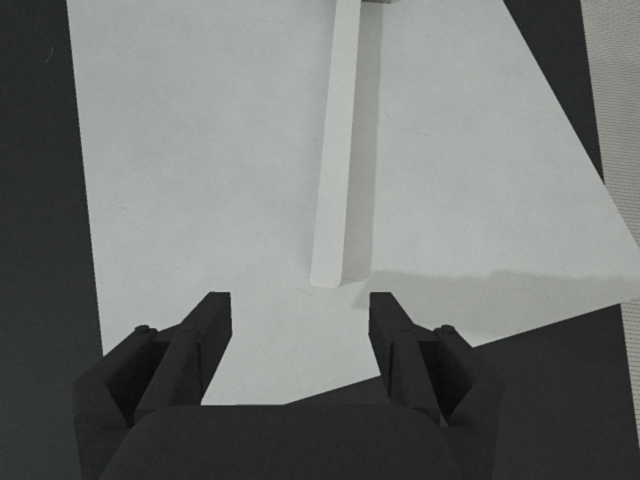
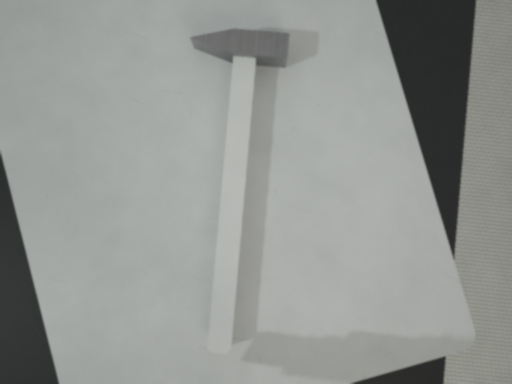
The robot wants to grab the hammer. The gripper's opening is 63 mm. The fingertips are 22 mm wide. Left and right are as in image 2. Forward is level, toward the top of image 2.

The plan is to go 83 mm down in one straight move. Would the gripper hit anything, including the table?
Yes
